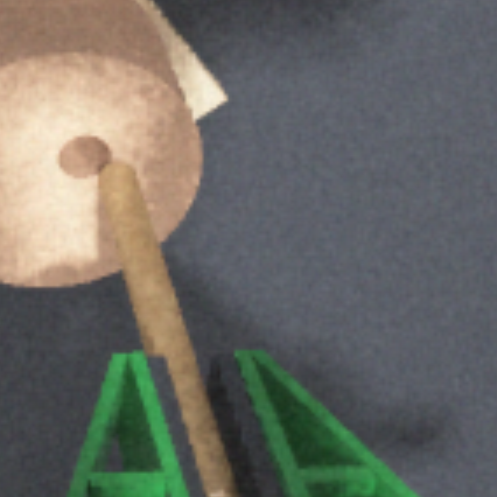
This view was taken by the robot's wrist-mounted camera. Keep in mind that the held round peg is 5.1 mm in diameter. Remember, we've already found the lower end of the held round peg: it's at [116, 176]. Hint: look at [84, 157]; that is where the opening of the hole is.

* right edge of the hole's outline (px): [109, 149]
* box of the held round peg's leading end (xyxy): [97, 161, 135, 192]
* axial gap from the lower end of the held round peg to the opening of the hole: 1 mm
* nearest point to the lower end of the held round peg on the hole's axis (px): [85, 163]
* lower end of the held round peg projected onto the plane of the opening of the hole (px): [114, 170]
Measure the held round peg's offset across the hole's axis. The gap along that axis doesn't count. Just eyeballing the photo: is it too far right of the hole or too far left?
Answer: It's too far right.
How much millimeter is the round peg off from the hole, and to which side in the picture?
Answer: 3 mm to the right
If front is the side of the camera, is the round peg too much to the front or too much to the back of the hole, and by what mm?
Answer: Too much to the back, 4 mm.
